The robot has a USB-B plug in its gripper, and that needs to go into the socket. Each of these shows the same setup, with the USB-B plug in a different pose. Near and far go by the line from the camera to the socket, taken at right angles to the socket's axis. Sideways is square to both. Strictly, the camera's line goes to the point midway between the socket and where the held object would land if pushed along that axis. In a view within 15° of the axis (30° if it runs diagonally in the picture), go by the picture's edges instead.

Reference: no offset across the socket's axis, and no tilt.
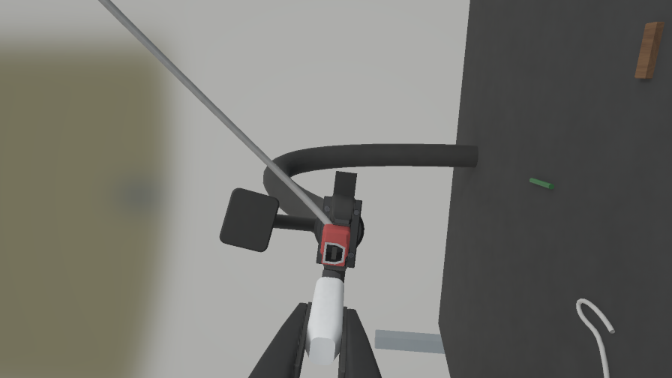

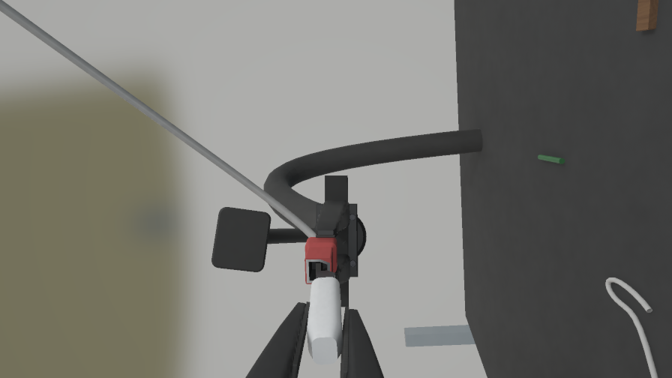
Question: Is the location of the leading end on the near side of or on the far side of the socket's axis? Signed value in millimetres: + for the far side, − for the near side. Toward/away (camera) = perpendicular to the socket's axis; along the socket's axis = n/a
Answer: +1.1

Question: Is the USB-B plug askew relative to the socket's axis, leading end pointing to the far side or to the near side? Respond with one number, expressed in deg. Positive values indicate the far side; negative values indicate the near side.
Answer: +1

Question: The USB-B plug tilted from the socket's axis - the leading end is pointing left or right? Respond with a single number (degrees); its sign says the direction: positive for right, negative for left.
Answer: -3
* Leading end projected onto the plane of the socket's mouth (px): (326,275)

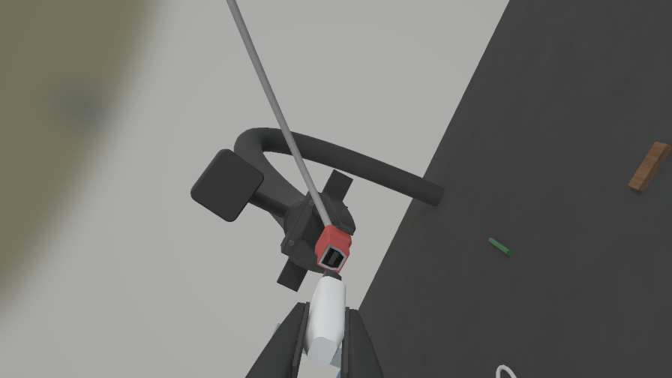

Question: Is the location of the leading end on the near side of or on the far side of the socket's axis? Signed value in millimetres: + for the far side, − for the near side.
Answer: +1.9

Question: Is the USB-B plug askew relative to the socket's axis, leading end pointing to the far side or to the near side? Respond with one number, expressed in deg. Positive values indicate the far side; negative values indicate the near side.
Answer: 0

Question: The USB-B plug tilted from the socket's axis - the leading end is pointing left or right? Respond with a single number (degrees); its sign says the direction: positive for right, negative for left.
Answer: +3
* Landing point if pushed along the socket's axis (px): (331,262)

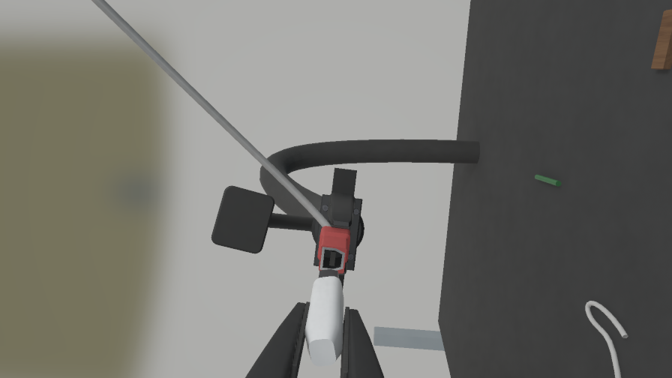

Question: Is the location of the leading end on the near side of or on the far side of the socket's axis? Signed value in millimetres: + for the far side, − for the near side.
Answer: +3.7

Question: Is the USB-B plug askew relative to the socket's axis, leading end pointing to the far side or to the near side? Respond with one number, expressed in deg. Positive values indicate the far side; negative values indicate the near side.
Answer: -1

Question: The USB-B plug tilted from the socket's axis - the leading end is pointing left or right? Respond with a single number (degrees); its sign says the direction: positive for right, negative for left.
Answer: 0
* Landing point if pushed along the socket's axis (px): (331,267)

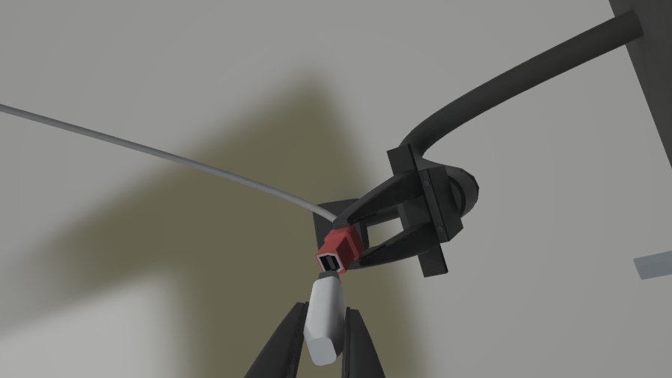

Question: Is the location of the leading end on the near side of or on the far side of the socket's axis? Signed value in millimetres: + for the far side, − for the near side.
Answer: -3.8

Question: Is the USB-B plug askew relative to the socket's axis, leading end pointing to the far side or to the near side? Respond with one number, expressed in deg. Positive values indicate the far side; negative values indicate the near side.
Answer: +17

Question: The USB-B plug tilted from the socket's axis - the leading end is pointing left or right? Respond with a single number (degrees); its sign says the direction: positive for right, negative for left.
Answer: -11
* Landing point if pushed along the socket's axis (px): (341,263)

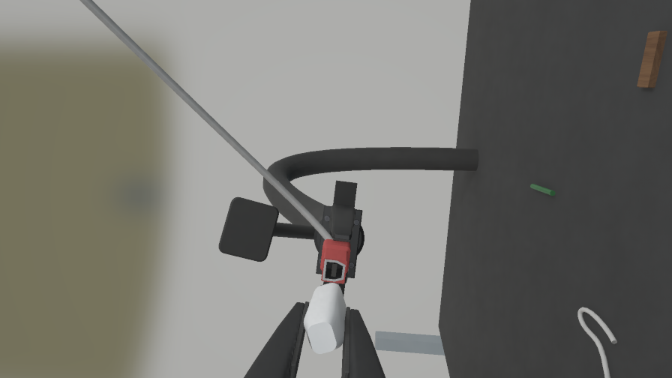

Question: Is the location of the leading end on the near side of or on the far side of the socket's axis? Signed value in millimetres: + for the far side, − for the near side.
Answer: -1.5

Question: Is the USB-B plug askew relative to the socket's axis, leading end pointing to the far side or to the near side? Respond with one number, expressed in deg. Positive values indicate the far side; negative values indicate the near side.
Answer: +11

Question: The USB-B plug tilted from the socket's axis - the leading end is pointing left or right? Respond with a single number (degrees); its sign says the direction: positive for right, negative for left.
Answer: +2
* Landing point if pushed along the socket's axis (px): (334,267)

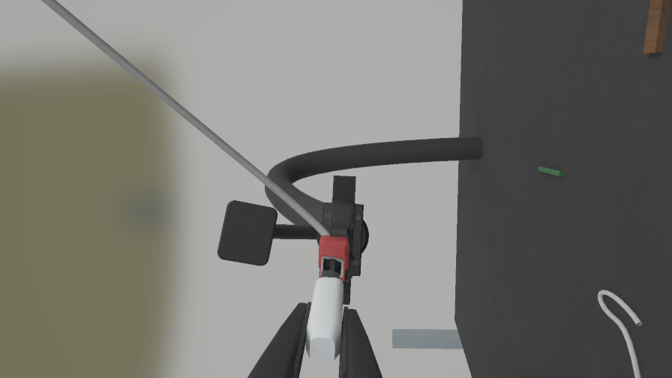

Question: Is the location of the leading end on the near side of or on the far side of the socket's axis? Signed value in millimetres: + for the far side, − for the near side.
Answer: -0.1

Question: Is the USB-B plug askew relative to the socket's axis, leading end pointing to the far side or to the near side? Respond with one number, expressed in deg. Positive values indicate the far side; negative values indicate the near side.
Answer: 0

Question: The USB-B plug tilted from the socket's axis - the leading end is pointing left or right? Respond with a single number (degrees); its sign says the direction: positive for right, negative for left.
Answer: 0
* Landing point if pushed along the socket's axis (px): (332,268)

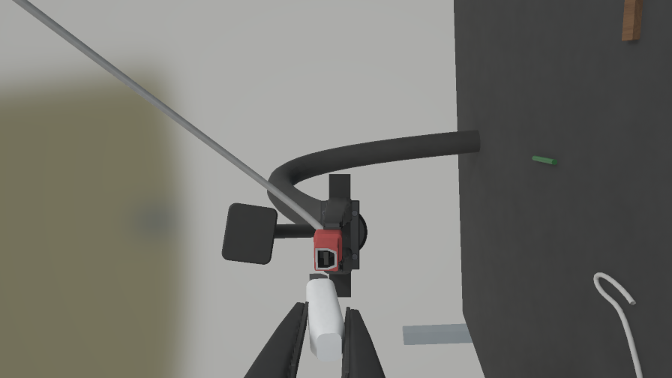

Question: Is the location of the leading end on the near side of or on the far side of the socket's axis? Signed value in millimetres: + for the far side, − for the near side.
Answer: +0.4

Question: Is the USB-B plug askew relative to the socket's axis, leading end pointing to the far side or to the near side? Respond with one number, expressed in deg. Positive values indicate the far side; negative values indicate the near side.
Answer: +4

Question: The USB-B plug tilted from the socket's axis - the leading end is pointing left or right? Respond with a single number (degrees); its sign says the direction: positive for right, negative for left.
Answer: -8
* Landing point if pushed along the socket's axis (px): (322,259)
